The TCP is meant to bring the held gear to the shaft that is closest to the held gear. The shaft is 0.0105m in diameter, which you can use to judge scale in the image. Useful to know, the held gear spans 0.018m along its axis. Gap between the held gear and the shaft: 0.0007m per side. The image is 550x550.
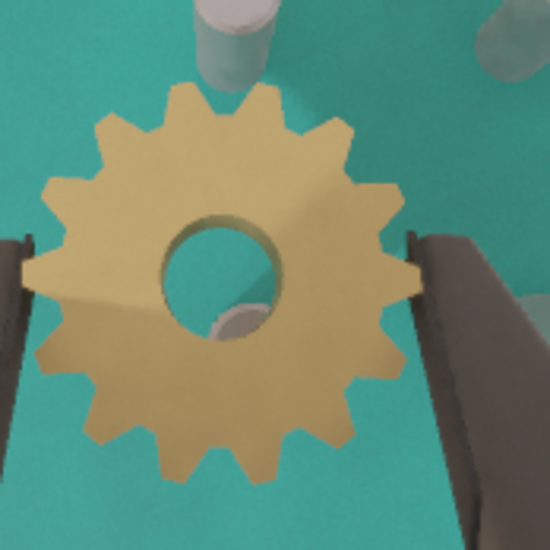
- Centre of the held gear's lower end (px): [220, 284]
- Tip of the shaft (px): [253, 350]
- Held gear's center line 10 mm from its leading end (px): [221, 280]
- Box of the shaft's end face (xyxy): [214, 310, 292, 390]
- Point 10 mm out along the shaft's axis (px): [256, 351]
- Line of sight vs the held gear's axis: 2°
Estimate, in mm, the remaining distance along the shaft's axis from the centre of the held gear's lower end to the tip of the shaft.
Can't tell exactly from nearly end-on: roughly 0 to 19 mm. A look from the side would help.
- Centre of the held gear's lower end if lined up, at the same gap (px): [256, 352]
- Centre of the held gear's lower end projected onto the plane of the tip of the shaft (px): [219, 286]
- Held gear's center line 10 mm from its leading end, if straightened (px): [221, 281]
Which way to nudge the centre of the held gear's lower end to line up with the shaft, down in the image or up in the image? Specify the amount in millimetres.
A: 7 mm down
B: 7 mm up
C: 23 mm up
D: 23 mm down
A
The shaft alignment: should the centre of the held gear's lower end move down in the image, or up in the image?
Down
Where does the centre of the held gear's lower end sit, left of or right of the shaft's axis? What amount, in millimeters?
4 mm left
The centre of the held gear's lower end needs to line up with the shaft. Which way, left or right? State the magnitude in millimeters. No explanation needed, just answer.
4 mm right
